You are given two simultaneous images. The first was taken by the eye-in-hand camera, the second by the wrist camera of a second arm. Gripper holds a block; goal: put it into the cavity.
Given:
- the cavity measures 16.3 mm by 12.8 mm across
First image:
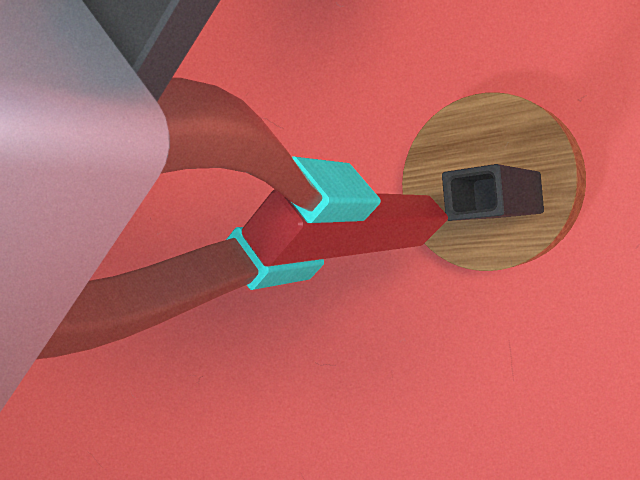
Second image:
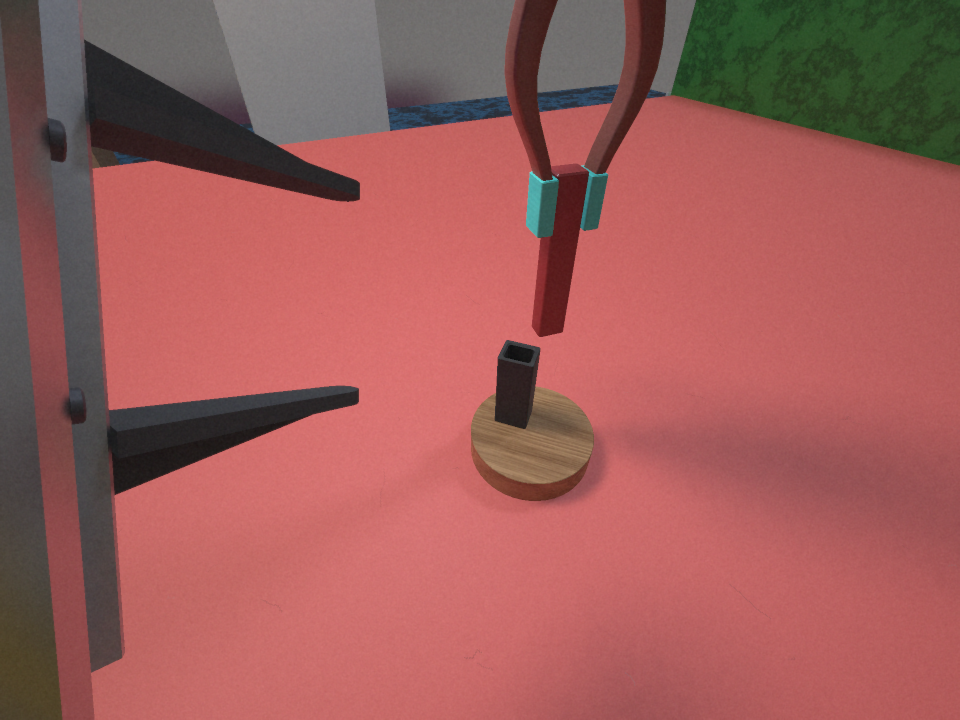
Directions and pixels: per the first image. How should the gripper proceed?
Turn the block 38° clockwise, as seen from its tail end. Shift the block 0.0099 m toward the top of the picture and 0.0122 m nearer to the camera. Then guide it straight in.
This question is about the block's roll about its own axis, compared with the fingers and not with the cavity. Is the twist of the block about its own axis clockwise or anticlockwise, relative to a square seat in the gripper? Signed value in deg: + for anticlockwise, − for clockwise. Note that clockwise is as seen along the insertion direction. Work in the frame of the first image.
0
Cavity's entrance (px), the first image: [471, 193]
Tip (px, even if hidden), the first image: [424, 220]
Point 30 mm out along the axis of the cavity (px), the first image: [439, 191]
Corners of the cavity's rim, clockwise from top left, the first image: [449, 178], [492, 172], [495, 208], [452, 212]
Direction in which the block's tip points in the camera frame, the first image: [0.55, -0.05, 0.83]
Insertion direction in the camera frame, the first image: [0.56, -0.05, 0.83]
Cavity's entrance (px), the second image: [519, 352]
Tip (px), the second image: [547, 329]
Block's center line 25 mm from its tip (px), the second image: [551, 293]
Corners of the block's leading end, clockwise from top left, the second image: [532, 326], [554, 322], [562, 332], [539, 337]
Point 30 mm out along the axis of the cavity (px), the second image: [523, 311]
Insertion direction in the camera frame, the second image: [-0.01, 0.74, 0.67]
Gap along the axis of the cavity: 0.0146 m
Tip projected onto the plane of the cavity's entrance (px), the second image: [544, 348]
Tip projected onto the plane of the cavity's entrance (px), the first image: [440, 219]
